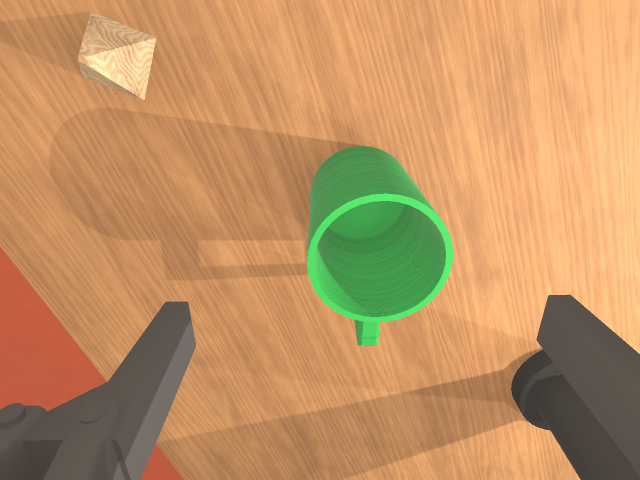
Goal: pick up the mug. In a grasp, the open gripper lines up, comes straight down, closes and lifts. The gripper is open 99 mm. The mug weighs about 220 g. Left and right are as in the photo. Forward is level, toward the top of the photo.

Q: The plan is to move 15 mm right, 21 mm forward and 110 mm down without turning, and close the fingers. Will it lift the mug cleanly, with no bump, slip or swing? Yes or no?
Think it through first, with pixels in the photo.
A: Open fingertips: [277, 157] and [472, 154]
Their height above the table: 75 mm
Way in: clear.
Between the pads: nothing. They close 3 mm to the side of it.
Answer: No

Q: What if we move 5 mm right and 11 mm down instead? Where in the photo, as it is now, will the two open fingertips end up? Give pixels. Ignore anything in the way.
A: [219, 301] and [540, 296]

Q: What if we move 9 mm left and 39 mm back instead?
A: [180, 421] and [485, 416]

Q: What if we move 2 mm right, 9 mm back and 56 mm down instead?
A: [237, 260] and [473, 256]

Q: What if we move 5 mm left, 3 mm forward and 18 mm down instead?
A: [190, 281] and [498, 276]

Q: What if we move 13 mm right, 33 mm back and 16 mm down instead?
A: [254, 371] and [533, 366]

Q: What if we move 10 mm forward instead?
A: [187, 294] and [550, 287]

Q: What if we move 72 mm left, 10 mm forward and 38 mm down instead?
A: [16, 236] and [293, 232]

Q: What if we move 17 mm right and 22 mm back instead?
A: [256, 383] and [578, 377]
